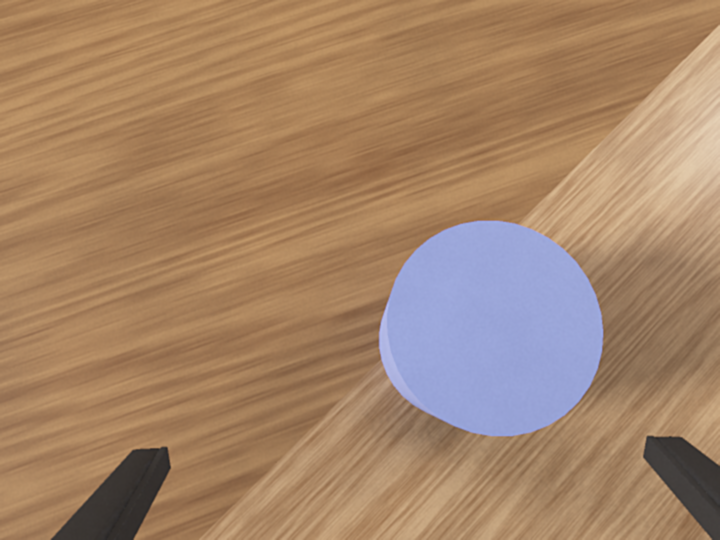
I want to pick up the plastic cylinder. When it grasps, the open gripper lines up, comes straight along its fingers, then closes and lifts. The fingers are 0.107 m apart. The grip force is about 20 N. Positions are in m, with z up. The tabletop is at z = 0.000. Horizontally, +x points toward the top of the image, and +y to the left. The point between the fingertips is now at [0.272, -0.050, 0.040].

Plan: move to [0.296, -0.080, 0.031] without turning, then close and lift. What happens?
It's held firmly, and lifts cleanly.
